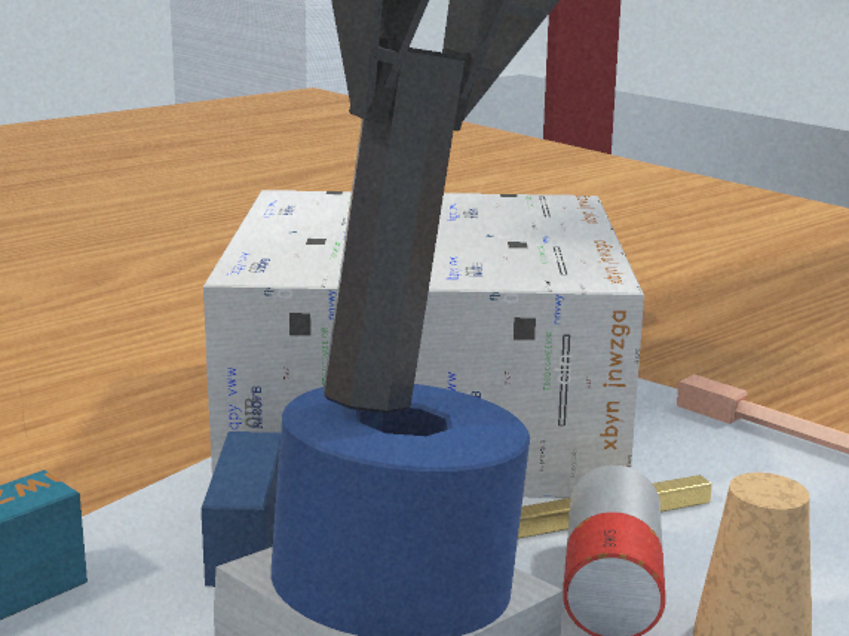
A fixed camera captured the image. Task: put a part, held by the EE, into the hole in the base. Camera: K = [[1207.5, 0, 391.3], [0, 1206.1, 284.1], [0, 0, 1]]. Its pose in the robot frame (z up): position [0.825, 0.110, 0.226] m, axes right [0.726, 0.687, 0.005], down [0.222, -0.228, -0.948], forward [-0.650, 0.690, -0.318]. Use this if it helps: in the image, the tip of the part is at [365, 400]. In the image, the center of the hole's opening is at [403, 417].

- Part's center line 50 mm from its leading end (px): [396, 198]
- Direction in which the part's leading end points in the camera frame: [-0.15, 0.98, 0.16]
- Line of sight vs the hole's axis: 70.5°
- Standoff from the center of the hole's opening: 4.1 mm
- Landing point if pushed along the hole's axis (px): [364, 416]

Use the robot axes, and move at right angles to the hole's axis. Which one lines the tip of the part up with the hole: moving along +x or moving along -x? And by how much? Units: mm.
+x, 6.1 mm

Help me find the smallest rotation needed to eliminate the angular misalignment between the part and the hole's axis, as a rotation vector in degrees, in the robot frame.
[5, 0, 0]

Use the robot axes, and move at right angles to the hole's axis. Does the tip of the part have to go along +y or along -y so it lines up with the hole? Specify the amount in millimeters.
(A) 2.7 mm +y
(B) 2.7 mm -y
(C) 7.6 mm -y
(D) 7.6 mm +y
D

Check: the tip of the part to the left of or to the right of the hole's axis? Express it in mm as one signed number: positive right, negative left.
-9.7

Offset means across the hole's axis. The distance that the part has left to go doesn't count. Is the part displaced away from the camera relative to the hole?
No

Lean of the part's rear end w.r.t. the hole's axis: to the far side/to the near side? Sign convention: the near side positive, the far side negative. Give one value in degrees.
-3.9

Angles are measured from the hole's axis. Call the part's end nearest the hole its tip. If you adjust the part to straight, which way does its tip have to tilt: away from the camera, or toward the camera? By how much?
Away from the camera, 3.9 degrees

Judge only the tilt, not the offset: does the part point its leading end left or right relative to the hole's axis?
Left

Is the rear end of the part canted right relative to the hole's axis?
Yes

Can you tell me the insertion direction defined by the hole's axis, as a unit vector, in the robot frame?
[0.00, -0.12, -0.99]
